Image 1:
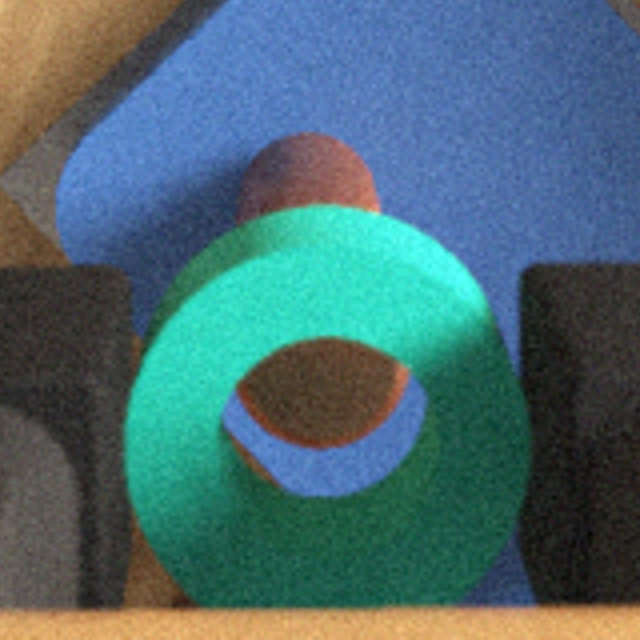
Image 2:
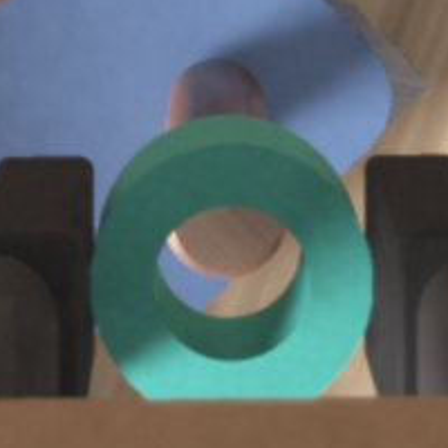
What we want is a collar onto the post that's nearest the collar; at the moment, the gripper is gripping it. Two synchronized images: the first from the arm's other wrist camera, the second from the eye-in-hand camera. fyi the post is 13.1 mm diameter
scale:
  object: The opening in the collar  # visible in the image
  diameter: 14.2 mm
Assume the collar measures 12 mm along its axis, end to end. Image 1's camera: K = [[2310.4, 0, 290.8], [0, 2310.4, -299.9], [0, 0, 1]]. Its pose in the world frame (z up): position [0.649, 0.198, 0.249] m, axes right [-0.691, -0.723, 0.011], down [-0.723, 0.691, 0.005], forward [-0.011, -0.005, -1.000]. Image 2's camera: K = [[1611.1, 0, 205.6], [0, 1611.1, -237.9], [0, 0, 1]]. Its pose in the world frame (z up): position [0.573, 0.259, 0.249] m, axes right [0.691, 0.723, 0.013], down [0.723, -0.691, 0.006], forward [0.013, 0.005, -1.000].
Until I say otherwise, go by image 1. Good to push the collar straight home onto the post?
Yes. It's lined up and straight, so push it straight on.
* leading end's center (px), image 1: (323, 393)
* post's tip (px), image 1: (320, 363)
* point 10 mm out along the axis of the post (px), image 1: (323, 406)
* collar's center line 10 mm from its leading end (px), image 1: (327, 440)
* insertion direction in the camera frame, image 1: [-0.01, 0.00, 1.00]
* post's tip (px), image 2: (226, 217)
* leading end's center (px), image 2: (228, 245)
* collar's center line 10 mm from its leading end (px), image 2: (231, 278)
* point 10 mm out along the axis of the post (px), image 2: (228, 247)
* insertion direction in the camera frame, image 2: [-0.01, -0.01, 1.00]
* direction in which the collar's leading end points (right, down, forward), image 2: [-0.01, -0.01, 1.00]
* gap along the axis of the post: 0.82 cm
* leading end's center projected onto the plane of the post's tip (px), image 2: (226, 220)
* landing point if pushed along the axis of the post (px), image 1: (320, 358)
